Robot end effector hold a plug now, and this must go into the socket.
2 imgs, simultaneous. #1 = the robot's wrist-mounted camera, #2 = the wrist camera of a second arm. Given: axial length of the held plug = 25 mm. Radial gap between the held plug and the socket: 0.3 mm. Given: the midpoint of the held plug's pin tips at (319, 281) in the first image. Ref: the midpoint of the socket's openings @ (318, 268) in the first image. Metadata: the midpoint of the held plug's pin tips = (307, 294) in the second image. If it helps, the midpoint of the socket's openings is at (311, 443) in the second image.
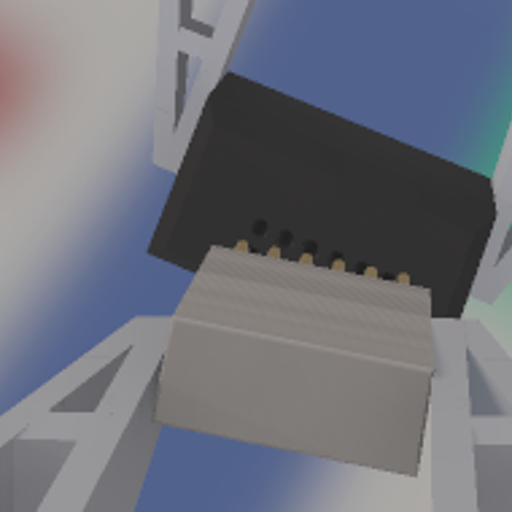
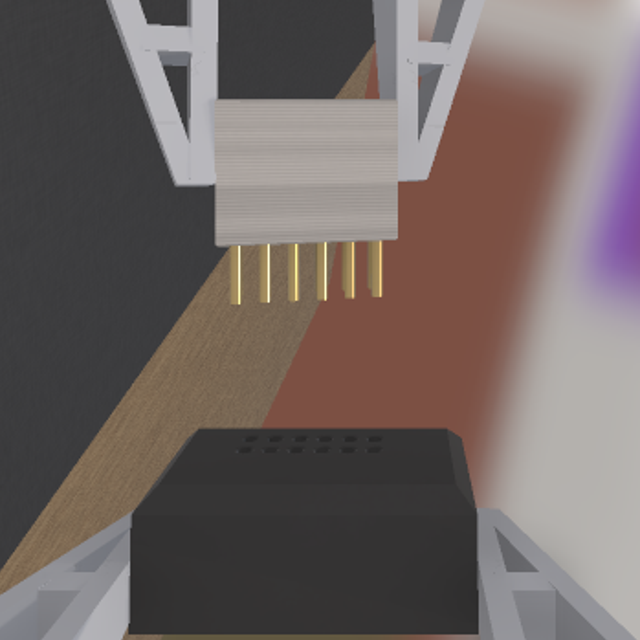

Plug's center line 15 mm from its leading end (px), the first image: (305, 343)
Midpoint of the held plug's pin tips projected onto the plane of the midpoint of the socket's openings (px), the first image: (338, 203)
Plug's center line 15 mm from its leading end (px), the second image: (307, 177)
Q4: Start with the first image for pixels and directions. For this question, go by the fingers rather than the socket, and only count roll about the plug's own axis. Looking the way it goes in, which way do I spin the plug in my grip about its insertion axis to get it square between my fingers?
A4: Counterclockwise
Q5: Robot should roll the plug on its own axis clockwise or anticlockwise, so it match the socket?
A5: clockwise
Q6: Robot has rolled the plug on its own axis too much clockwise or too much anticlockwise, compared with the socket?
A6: anticlockwise
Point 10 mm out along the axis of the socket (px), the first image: (308, 306)
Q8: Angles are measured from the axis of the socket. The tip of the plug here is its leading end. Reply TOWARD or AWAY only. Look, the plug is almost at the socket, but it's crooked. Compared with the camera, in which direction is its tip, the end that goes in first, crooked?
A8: AWAY
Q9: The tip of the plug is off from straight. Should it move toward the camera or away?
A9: toward
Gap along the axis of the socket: 22.1 mm
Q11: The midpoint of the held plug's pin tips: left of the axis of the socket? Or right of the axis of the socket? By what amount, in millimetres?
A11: 0.5 mm right
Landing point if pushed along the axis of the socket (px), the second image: (306, 472)
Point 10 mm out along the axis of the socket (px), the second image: (311, 370)
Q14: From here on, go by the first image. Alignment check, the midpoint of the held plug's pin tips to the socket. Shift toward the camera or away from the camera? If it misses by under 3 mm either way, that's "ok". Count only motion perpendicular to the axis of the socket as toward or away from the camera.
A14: Away
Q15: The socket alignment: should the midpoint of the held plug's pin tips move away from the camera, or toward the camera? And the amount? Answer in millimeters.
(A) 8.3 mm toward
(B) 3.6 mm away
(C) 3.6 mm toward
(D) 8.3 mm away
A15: D
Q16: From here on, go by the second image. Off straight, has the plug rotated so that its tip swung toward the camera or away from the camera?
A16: Away from the camera
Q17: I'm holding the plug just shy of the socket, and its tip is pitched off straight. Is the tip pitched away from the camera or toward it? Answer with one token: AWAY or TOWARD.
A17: AWAY
